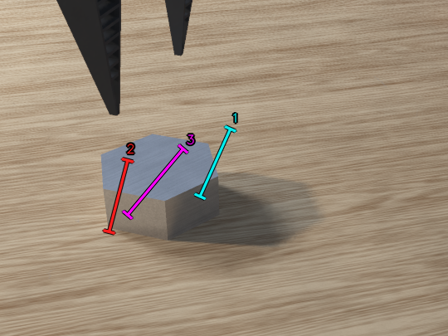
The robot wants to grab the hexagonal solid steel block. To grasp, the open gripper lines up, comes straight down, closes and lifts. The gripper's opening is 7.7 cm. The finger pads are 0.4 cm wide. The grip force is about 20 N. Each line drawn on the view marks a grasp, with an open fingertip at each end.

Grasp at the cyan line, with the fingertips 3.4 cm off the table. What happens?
The fingers miss it, and close on air.
